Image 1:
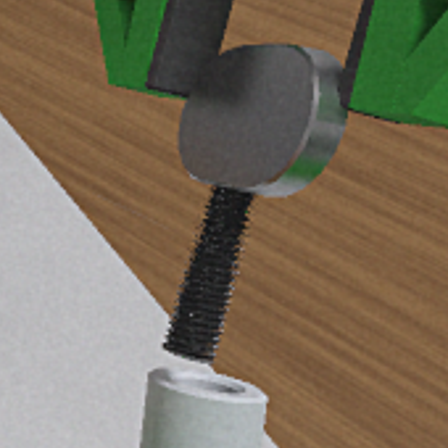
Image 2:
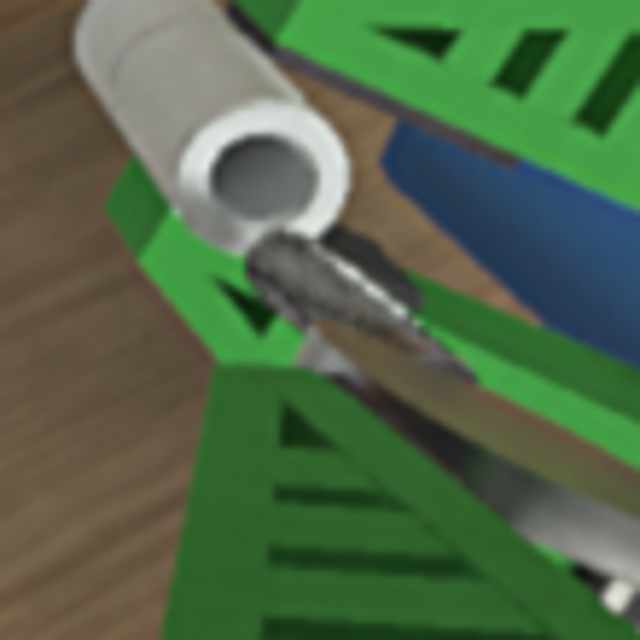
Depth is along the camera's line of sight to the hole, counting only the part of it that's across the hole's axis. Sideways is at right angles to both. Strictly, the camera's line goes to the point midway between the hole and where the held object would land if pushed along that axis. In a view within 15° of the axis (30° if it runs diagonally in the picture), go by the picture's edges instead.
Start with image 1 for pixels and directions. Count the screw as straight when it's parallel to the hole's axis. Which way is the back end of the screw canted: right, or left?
It's canted right.
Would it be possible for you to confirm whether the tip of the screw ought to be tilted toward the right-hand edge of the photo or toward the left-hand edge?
It ought to be tilted toward the right-hand edge.
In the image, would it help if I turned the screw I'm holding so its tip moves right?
Yes
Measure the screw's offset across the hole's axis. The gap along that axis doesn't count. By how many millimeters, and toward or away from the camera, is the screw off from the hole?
3.7 mm toward the camera.
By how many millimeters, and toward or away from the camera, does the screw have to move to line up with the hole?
3.7 mm away from the camera.
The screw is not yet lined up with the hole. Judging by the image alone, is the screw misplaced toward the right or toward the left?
Toward the left
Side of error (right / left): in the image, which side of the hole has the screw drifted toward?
Left
